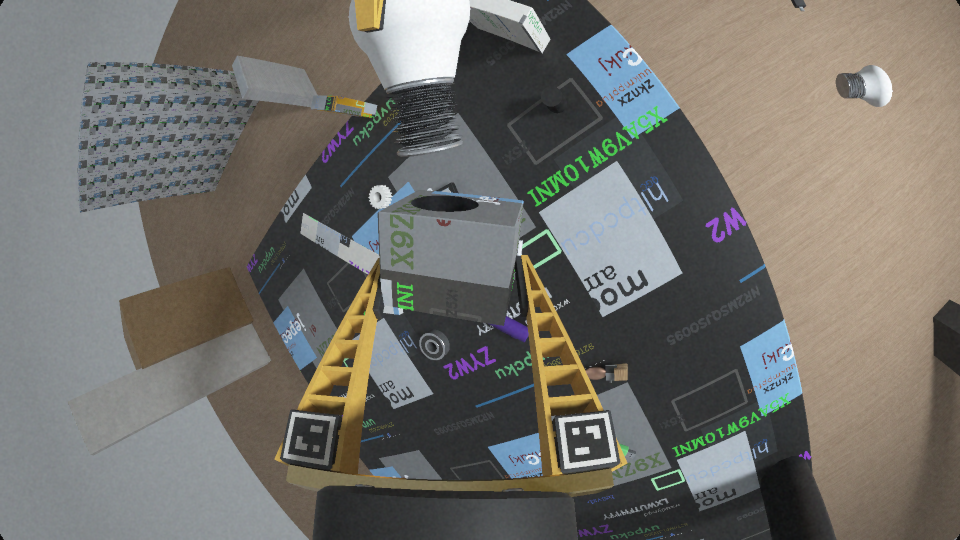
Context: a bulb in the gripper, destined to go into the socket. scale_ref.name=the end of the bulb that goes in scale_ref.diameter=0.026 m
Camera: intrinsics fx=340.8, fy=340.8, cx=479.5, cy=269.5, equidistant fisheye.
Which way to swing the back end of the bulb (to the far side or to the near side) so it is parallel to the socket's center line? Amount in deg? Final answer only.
2° to the far side

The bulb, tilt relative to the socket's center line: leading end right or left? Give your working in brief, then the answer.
Leading end at (430, 149)
50 mm back along its center line: (410, 22)
If it were straight, that would be at (438, 21)
The difference has a component of 27.1 px left
At about 2.75 px/mm, that's 27.1 / 2.75 = 9.9 mm
Its back end leans asin(9.9 / 50) = 11° that way, so its leading end points right
Final answer: right
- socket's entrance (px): (444, 202)
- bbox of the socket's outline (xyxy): [410, 195, 478, 211]
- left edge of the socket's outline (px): (411, 202)
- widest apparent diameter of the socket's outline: 68 px
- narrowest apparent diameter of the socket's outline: 16 px
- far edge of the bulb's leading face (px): (430, 146)
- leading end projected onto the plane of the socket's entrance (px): (428, 201)
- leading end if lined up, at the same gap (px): (447, 150)
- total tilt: 12°
